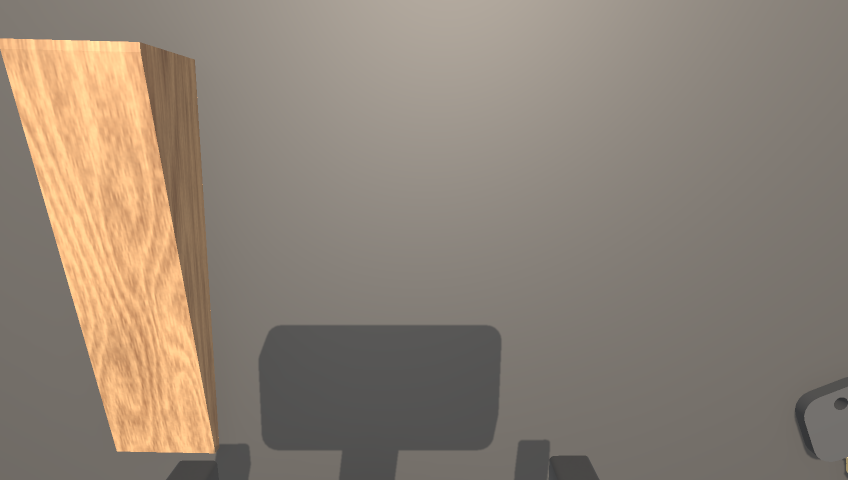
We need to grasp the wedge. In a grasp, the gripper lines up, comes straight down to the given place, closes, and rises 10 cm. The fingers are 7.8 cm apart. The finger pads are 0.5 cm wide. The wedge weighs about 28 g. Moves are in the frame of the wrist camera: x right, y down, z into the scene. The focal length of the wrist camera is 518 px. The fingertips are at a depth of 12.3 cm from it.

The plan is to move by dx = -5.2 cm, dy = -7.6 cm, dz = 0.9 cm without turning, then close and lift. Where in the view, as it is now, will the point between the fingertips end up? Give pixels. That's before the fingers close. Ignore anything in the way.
(181, 156)

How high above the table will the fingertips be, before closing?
0.6 cm

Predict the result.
It's held firmly, and lifts cleanly.

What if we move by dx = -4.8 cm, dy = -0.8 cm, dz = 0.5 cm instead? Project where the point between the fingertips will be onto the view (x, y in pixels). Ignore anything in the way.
(190, 427)

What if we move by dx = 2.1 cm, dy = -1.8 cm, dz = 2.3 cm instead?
(465, 371)

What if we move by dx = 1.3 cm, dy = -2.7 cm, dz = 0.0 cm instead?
(437, 359)
